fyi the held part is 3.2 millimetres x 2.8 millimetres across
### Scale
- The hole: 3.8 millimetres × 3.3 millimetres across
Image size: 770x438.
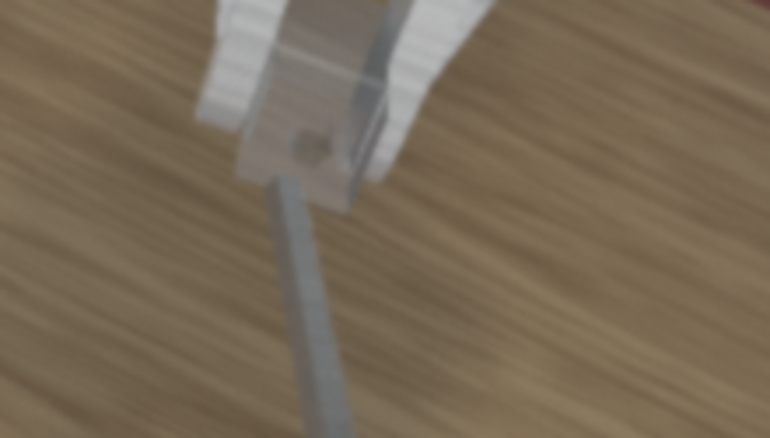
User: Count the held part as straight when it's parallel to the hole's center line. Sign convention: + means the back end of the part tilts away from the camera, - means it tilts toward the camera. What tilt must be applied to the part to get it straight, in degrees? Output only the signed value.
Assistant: +6
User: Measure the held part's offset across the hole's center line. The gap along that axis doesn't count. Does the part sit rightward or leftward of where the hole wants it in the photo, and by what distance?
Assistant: Leftward, 1.8 mm
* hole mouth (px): (310, 148)
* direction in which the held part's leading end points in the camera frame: [-0.11, -0.56, 0.82]
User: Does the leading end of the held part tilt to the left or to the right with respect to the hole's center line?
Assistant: left
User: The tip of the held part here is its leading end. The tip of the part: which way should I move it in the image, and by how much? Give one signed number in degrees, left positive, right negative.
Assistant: -7°
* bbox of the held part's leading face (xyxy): [264, 172, 303, 206]
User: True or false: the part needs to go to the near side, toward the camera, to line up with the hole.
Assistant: False
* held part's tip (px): (284, 189)
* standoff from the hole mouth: 9.0 mm
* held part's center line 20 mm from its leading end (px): (307, 312)
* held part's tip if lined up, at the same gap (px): (305, 203)
